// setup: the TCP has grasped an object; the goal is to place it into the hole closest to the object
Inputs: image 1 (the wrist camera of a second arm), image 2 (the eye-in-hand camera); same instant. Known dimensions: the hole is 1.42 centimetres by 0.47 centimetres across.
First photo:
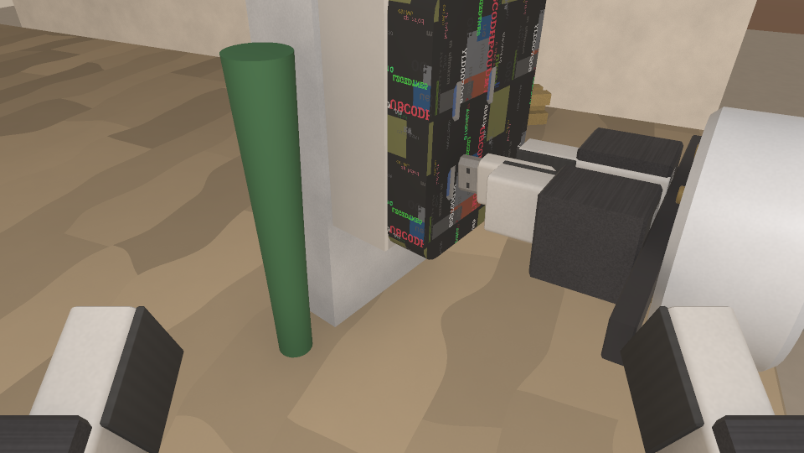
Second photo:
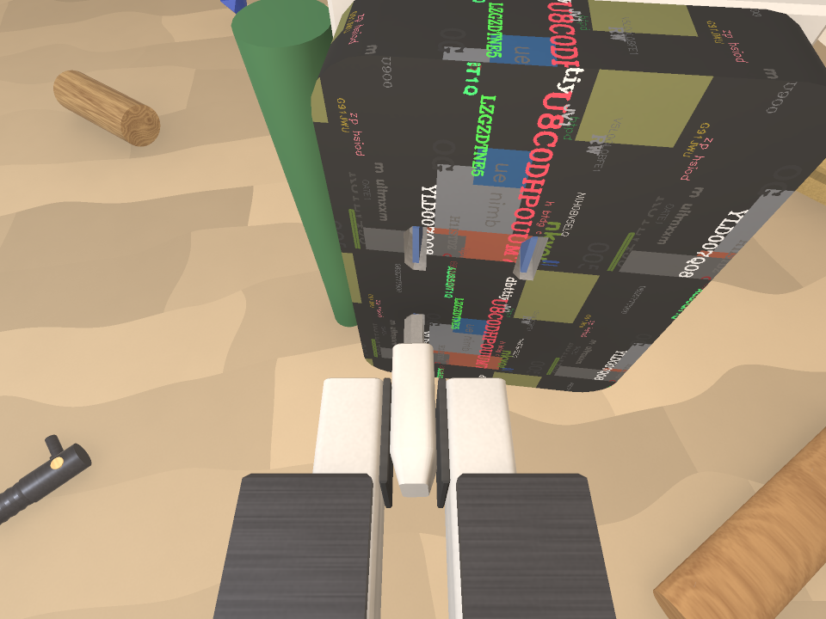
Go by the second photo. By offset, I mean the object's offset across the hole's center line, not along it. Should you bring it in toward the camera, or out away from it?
Out away from it
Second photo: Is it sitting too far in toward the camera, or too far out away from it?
Too far in toward the camera
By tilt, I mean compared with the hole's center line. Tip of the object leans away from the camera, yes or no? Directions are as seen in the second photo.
Yes
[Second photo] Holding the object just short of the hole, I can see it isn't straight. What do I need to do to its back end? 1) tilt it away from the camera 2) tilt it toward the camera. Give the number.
1
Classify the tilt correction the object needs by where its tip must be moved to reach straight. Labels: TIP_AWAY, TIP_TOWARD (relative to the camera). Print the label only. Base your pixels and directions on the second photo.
TIP_TOWARD
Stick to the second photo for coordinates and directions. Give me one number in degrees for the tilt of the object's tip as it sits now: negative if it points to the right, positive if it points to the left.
+6.4°
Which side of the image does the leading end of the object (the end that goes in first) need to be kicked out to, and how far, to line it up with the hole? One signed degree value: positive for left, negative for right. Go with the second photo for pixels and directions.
-6.4°
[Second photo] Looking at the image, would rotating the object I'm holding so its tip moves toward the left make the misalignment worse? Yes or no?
Yes
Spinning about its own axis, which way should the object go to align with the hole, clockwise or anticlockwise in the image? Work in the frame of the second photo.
It should go clockwise.
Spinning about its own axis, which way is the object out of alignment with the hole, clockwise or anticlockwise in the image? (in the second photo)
It's out anticlockwise.
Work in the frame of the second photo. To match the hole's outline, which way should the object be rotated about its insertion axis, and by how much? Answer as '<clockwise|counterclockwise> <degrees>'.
clockwise 3.3
